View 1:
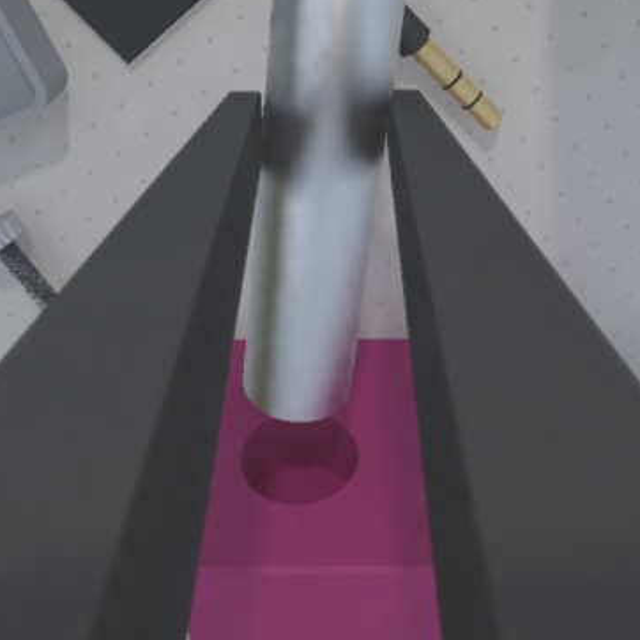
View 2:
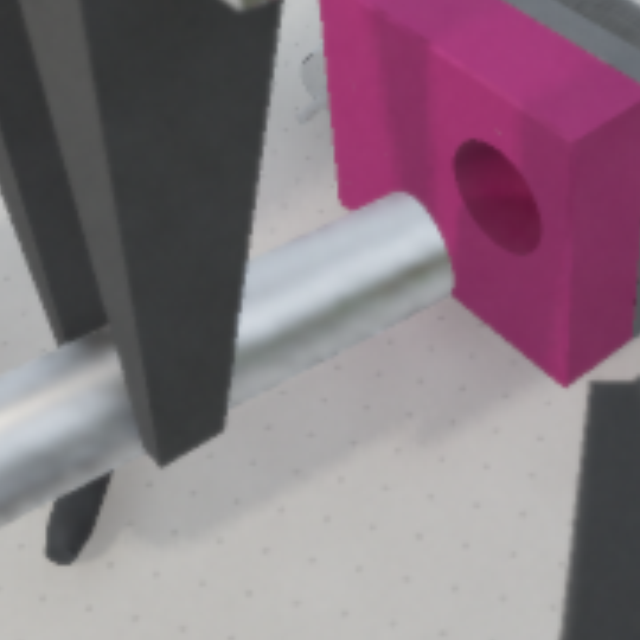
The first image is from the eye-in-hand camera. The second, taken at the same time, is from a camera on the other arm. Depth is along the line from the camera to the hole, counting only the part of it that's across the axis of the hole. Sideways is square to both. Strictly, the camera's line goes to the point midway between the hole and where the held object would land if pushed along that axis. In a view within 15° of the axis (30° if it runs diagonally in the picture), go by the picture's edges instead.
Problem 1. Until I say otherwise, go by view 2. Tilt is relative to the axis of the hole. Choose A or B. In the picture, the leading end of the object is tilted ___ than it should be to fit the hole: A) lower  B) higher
A
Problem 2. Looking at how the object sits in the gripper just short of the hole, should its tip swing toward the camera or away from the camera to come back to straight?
Its tip should swing 3.8° away from the camera.
